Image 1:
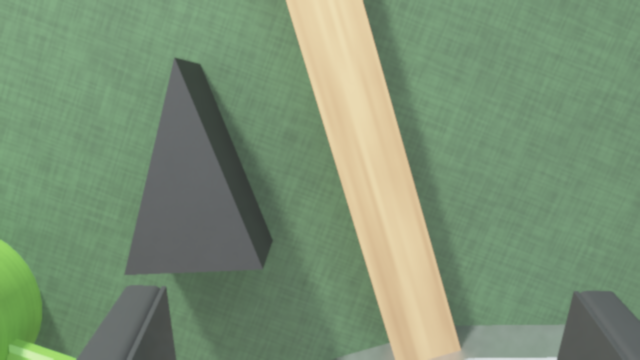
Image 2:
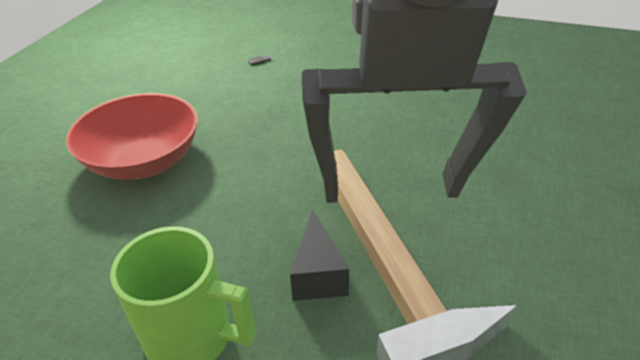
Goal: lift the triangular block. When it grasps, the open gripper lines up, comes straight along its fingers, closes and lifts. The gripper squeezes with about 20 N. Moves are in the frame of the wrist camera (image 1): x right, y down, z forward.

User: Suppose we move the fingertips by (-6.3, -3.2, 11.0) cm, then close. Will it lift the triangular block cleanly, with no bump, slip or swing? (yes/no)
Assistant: yes

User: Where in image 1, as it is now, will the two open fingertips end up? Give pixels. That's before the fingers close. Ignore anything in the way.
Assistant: (99, 180) and (297, 182)

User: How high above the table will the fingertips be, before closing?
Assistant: 0.6 cm

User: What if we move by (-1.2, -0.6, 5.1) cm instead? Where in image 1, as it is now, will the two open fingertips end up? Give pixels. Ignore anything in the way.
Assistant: (179, 264) and (448, 267)

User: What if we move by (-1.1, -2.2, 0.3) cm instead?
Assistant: (128, 224) and (506, 228)
